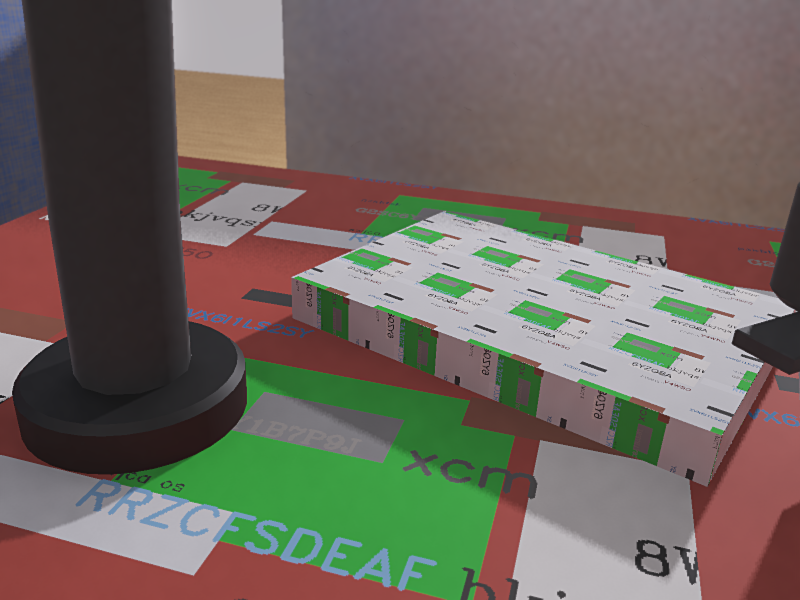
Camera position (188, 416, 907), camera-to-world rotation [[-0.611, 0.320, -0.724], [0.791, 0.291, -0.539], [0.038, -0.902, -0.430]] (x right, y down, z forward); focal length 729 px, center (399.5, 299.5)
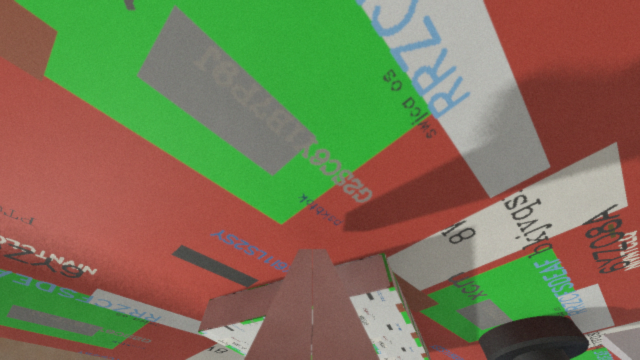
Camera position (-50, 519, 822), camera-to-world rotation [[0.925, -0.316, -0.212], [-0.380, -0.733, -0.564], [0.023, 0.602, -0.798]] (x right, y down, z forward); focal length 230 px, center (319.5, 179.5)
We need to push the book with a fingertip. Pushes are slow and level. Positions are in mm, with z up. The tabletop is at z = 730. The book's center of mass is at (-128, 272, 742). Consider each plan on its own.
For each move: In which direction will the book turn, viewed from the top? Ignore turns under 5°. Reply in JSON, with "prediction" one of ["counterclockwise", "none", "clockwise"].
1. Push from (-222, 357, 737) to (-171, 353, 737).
{"prediction": "clockwise"}
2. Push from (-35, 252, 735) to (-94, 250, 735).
{"prediction": "clockwise"}
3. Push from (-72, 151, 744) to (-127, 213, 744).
{"prediction": "clockwise"}
